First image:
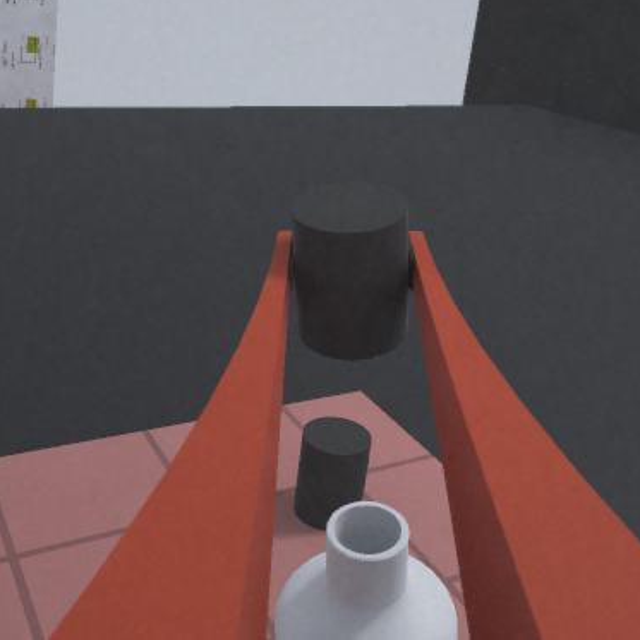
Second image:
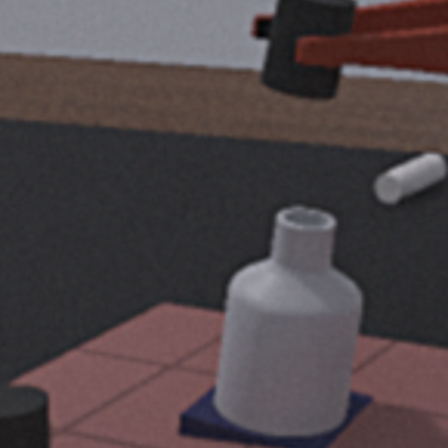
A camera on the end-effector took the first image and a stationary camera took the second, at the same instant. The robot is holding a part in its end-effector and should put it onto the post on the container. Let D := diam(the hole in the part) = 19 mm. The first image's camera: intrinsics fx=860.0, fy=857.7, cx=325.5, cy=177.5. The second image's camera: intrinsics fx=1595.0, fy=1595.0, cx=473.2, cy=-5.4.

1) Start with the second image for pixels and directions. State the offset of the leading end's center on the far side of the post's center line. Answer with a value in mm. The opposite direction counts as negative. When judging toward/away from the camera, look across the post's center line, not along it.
-8.5

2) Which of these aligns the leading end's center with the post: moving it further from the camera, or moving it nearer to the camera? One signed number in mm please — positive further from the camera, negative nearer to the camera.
8.5

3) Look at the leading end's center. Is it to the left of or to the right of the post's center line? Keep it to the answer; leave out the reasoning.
Left

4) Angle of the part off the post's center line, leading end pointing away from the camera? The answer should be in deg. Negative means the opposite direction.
-1

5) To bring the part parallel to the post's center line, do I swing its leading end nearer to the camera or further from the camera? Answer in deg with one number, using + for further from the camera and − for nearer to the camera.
1

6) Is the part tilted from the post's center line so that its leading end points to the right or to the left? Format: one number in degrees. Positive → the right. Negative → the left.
-5
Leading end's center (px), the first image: (352, 328)
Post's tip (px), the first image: (367, 528)
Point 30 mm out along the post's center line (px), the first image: (370, 406)
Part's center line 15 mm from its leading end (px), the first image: (351, 264)
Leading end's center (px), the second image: (298, 88)
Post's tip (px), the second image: (306, 218)
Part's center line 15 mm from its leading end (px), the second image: (309, 38)
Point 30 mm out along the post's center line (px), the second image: (320, 121)
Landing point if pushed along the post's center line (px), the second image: (279, 225)
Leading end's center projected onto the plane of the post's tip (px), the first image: (350, 492)

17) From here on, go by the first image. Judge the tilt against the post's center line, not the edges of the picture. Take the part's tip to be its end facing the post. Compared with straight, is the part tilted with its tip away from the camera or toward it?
It's tilted with its tip away from the camera.

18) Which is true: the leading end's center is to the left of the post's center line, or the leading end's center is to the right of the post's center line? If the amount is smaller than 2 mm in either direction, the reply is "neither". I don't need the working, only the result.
Left

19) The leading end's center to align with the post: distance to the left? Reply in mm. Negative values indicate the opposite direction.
-3.7
